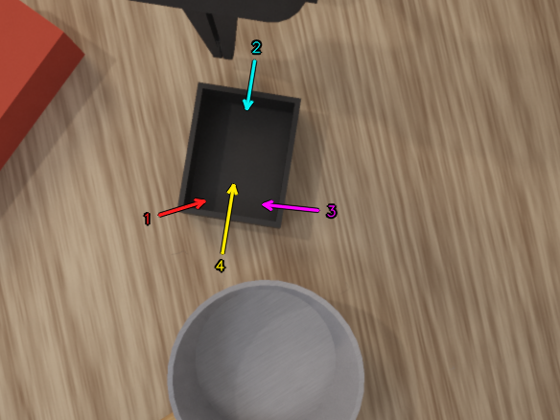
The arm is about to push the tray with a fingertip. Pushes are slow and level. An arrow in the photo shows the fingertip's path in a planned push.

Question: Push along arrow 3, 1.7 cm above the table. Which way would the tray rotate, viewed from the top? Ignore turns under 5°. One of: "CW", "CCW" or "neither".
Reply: CW
